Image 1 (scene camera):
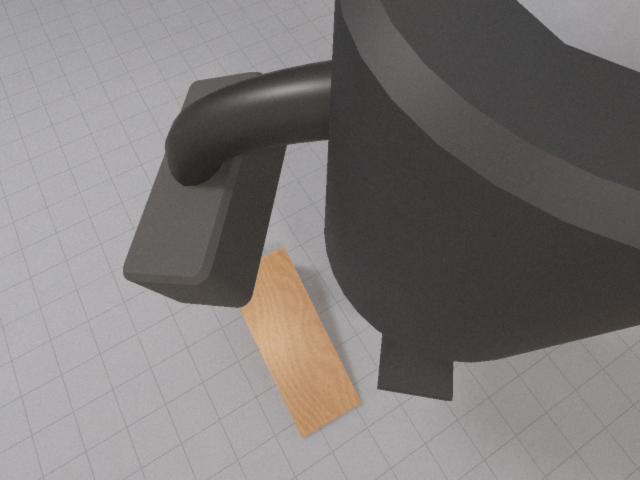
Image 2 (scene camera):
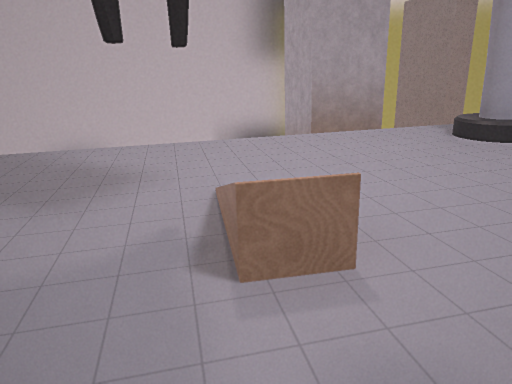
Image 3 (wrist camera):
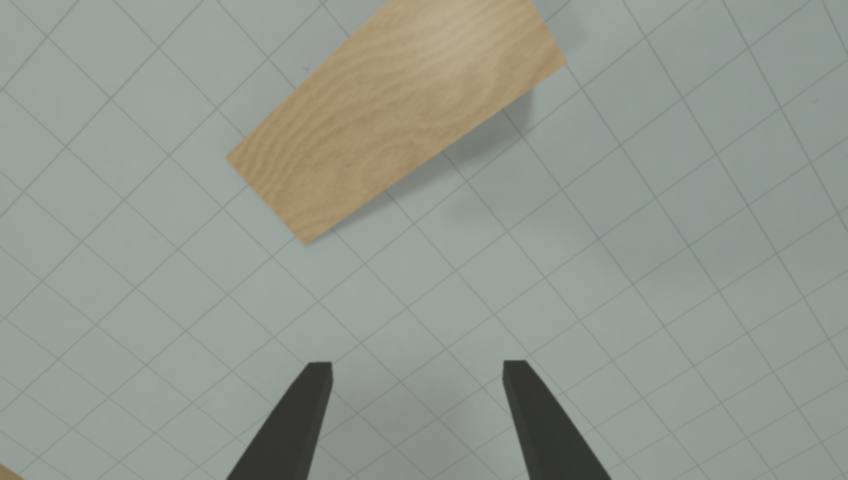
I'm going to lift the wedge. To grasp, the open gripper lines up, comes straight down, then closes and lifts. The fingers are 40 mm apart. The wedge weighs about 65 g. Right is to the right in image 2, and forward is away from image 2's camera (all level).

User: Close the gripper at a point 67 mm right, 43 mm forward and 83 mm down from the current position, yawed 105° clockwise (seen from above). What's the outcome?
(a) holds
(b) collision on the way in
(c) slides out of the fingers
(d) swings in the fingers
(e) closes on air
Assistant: c
